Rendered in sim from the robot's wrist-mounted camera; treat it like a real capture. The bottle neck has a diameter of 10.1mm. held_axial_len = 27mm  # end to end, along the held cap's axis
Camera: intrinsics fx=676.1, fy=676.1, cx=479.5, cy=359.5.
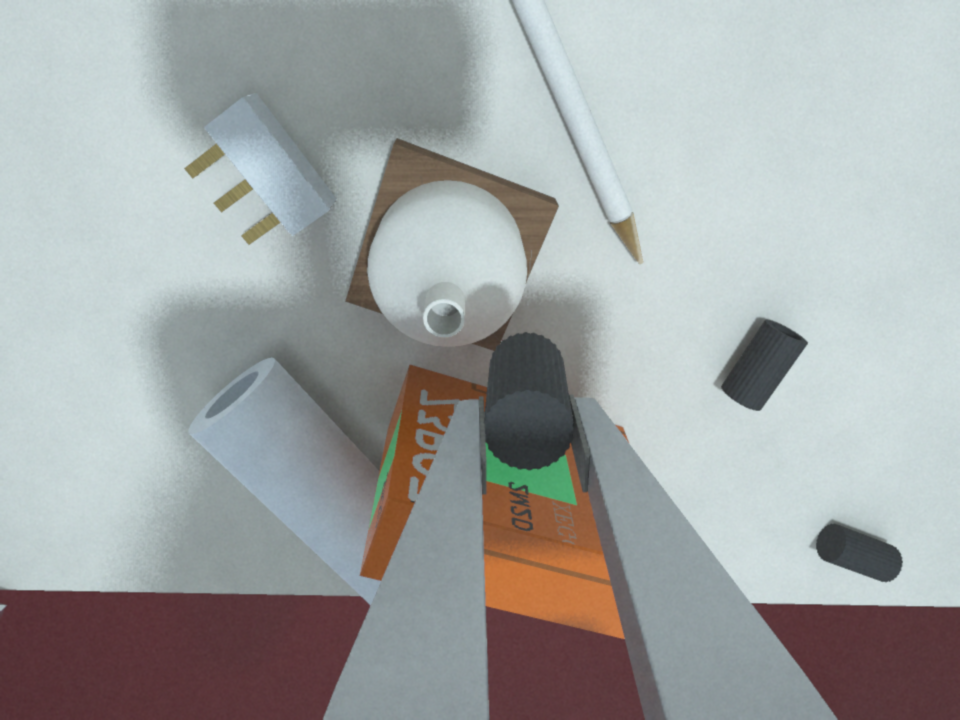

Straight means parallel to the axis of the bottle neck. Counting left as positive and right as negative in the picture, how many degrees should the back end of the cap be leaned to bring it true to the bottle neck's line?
-3.9°
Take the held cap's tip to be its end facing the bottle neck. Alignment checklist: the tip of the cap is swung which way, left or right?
right
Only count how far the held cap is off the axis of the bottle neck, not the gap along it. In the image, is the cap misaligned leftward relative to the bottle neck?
No
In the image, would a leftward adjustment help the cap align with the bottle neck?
Yes
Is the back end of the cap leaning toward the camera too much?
Yes
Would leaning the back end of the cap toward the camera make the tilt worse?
Yes
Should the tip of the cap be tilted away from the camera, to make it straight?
No
